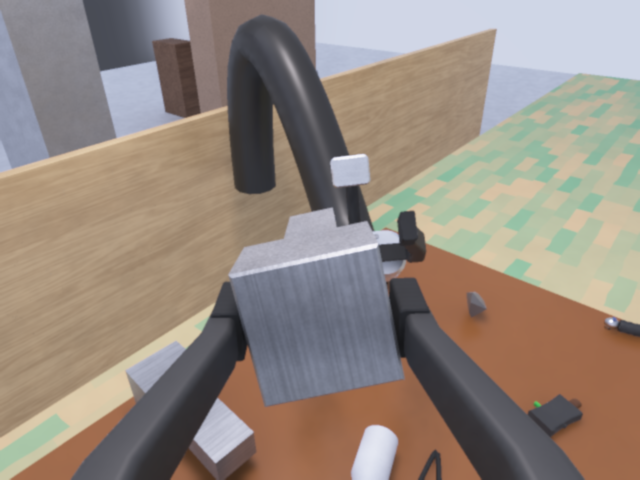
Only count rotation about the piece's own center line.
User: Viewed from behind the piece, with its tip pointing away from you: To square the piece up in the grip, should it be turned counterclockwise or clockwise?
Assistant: Clockwise
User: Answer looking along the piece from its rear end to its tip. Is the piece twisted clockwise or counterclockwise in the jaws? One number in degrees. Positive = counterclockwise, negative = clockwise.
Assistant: 11.1
